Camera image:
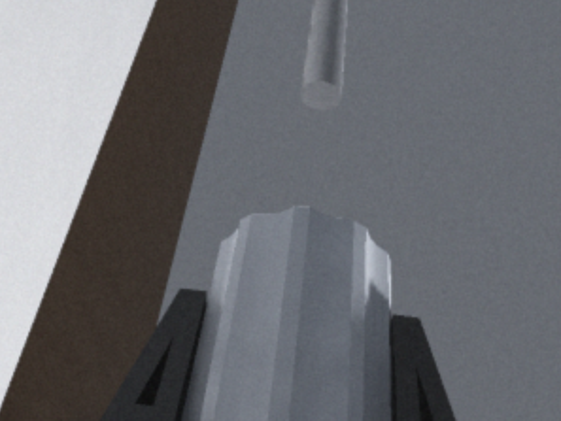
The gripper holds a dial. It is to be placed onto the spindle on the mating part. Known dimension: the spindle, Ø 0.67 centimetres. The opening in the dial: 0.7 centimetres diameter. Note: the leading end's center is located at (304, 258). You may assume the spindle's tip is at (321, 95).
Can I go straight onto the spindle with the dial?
Yes. It's lined up and straight, so guide it straight on.

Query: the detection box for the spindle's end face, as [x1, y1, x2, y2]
[300, 81, 341, 110]

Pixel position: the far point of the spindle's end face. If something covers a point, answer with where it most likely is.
(319, 110)

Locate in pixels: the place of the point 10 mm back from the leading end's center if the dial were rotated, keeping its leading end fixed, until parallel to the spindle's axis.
(295, 351)

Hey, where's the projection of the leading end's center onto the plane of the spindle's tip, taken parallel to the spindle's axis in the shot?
(321, 95)
